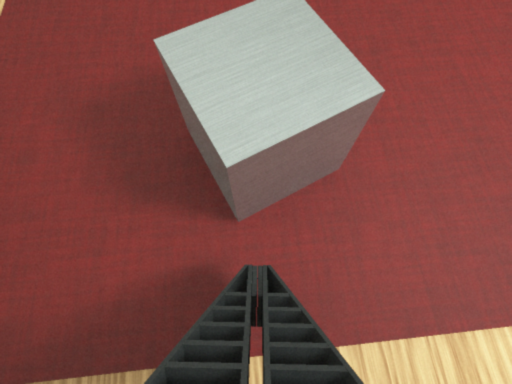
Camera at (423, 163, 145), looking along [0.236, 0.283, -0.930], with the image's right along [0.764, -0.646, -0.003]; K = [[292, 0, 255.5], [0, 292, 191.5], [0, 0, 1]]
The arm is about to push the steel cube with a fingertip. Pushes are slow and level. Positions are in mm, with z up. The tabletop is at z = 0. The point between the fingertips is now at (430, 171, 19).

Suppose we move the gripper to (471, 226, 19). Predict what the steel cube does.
It slides, and turns clockwise by about 25° (seen from above).
